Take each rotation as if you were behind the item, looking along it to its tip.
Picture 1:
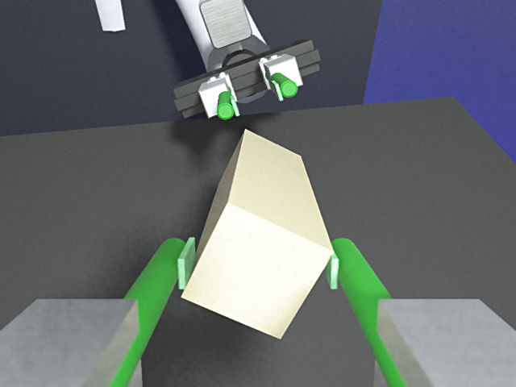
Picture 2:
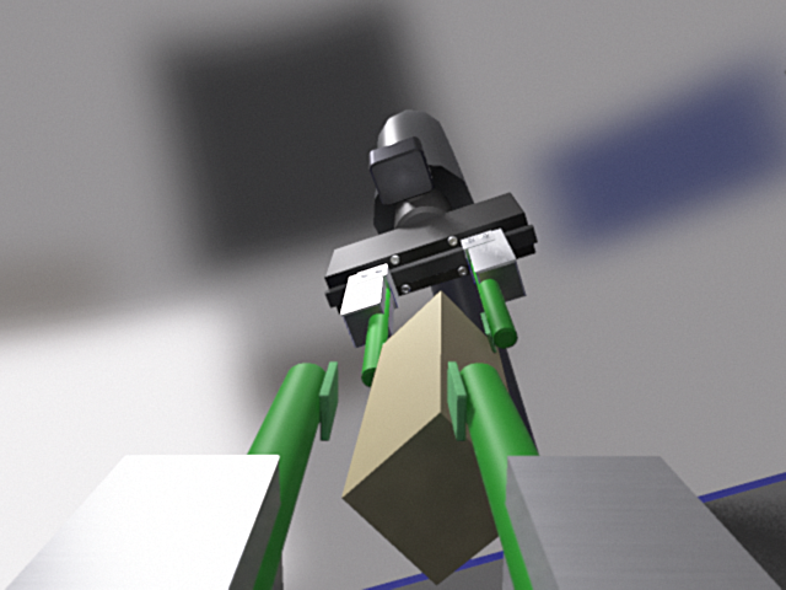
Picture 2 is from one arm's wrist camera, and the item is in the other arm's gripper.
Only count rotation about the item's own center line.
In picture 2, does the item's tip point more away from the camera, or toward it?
Toward
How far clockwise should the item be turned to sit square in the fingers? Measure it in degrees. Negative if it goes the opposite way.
-26
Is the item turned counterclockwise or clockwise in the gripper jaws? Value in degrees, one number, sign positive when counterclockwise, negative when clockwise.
-26
